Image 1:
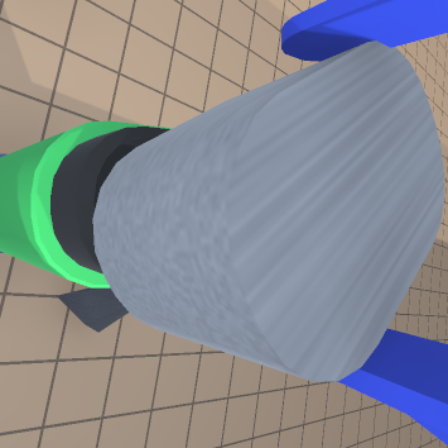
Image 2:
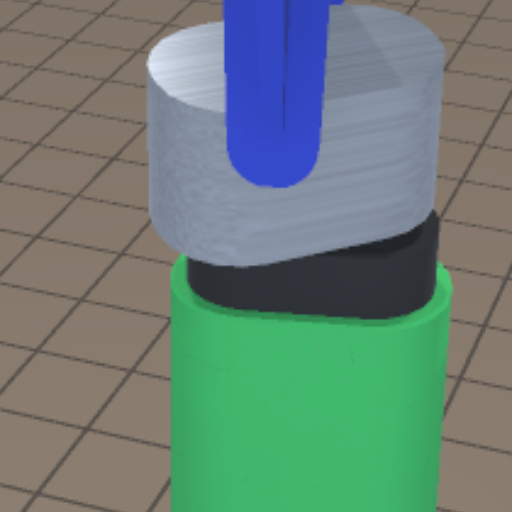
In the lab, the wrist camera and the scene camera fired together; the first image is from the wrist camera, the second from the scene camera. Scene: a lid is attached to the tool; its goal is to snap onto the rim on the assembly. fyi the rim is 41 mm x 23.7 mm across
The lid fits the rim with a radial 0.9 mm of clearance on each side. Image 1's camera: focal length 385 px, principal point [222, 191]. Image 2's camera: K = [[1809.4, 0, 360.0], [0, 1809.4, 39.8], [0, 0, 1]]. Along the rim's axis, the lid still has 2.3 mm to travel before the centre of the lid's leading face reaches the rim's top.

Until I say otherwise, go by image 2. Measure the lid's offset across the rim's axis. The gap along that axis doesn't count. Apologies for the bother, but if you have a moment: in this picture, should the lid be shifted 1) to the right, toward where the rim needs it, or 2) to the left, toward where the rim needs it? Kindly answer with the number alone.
1

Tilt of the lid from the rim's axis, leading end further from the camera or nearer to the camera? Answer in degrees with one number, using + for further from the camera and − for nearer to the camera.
4

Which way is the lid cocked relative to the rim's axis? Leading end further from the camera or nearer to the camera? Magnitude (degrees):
Further, 4°

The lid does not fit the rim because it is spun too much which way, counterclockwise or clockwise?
counterclockwise

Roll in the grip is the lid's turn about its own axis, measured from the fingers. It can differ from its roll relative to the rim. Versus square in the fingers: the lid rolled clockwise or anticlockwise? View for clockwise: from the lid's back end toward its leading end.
Anticlockwise
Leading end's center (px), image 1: [221, 202]
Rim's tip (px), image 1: [197, 202]
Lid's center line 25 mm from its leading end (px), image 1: [354, 187]
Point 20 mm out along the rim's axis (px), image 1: [291, 202]
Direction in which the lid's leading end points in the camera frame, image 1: [-0.65, 0.10, 0.75]
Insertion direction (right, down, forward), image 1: [-0.66, 0.02, 0.75]
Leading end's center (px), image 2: [293, 203]
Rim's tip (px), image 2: [313, 217]
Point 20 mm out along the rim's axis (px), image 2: [317, 106]
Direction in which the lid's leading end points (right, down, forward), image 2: [-0.04, 0.89, 0.46]
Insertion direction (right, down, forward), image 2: [-0.04, 0.92, 0.40]
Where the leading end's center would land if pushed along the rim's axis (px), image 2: [293, 216]
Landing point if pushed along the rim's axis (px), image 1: [212, 202]

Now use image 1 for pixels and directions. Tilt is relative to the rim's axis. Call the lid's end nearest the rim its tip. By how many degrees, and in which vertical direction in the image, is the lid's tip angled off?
4° down

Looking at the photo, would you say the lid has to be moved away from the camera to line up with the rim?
No

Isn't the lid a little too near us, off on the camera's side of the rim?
No
